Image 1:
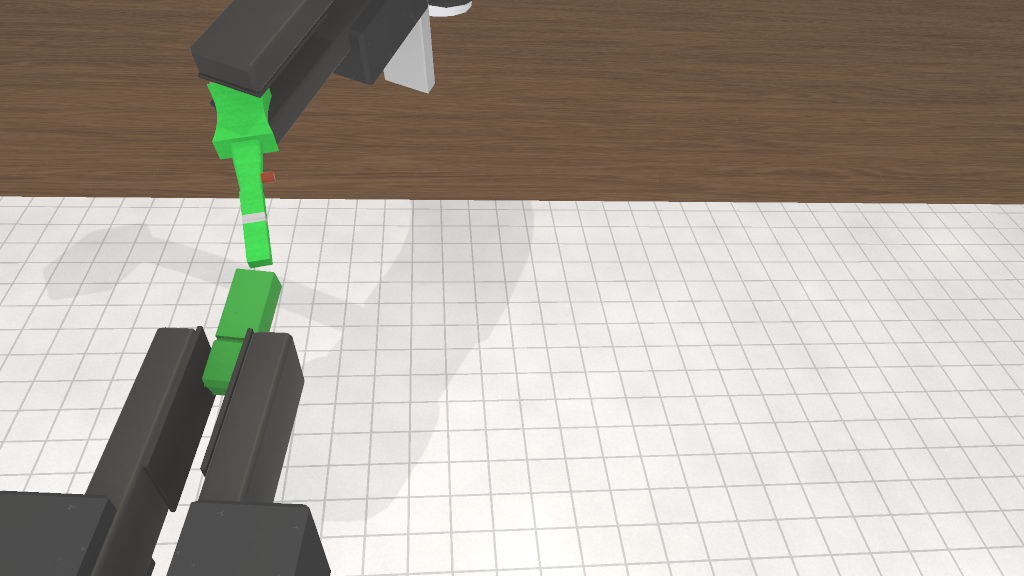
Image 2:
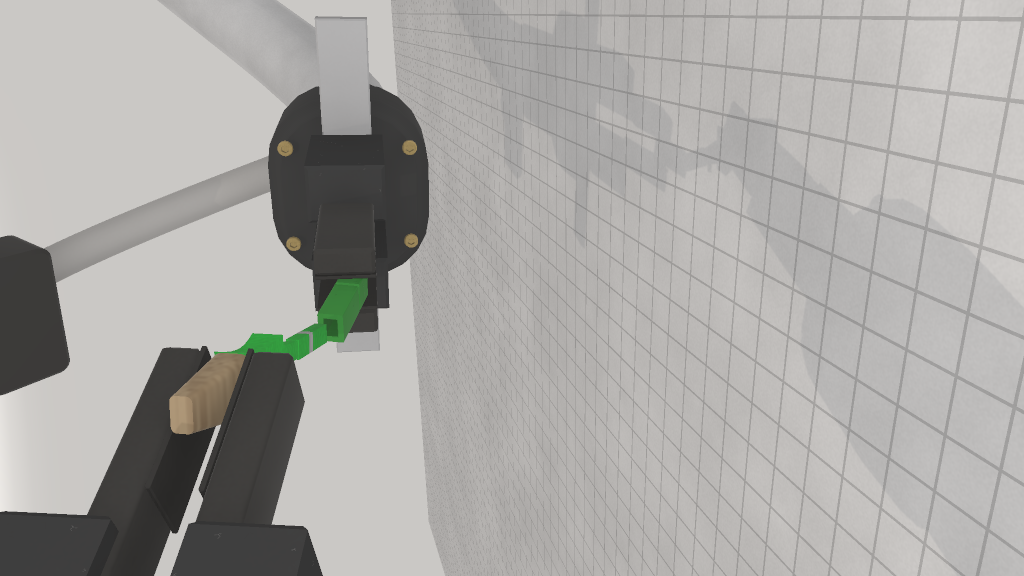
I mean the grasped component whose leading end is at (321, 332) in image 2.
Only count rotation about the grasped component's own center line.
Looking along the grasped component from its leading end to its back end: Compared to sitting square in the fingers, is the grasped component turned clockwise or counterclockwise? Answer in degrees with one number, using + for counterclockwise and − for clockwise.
-1.6
